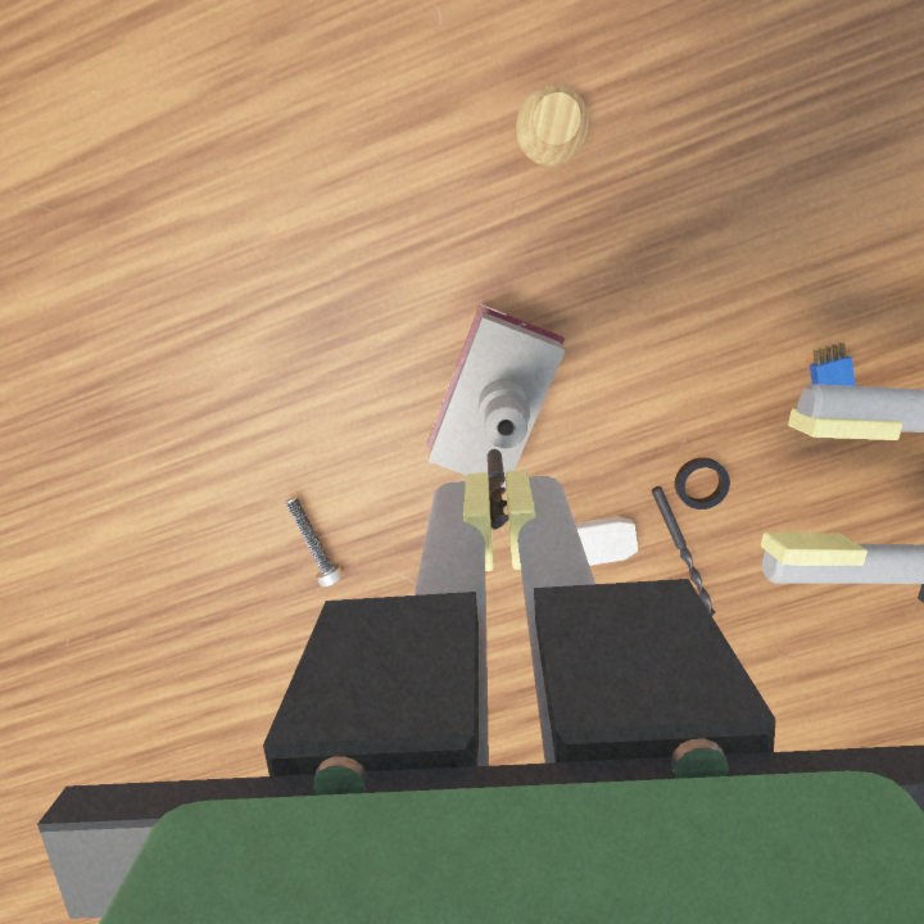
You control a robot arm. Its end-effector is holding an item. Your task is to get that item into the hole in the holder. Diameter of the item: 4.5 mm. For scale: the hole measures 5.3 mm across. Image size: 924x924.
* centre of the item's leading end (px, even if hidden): (494, 455)
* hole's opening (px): (505, 428)
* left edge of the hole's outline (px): (497, 428)
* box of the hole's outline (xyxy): [497, 419, 514, 436]
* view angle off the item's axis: 12 degrees
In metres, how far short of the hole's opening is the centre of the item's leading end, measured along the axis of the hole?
Can't tell exactly when looking along the axis: about 0.000 to 0.009 m. A side view would settle it.
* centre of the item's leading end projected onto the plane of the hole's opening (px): (494, 451)
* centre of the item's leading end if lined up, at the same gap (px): (506, 432)
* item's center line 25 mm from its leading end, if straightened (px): (496, 482)
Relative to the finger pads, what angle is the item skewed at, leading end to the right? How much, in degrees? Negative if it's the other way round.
0
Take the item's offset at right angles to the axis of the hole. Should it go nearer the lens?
Yes
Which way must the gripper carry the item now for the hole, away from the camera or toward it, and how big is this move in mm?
Toward the camera, 7 mm.
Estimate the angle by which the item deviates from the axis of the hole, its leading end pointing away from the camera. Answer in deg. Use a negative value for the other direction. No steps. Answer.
5
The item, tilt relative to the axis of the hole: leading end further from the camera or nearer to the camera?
further
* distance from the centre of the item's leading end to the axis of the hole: 0.008 m
